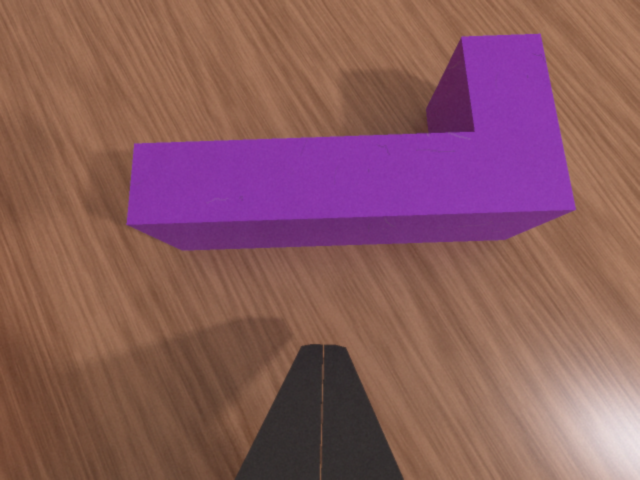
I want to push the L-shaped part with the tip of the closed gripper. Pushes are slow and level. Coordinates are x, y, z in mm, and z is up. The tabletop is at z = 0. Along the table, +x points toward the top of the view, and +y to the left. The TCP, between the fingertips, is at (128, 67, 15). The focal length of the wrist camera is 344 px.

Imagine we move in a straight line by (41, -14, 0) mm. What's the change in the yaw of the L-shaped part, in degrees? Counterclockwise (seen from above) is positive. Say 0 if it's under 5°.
0
